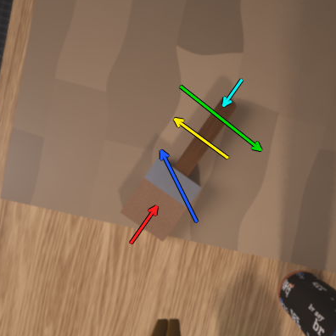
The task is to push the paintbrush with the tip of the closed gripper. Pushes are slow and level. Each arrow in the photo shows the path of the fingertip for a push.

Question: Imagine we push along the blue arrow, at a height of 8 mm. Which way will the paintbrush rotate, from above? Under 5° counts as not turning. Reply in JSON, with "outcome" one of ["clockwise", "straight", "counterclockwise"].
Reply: {"outcome": "clockwise"}
